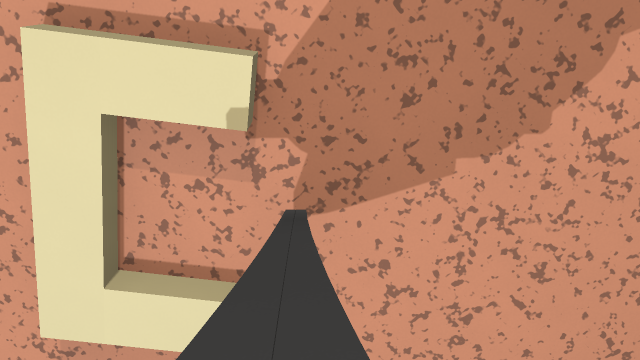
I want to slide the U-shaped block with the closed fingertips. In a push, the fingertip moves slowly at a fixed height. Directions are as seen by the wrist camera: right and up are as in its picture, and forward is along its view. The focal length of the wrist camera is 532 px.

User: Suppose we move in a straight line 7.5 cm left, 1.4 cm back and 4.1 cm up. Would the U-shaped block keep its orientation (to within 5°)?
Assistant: No

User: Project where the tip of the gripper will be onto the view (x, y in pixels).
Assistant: (47, 84)
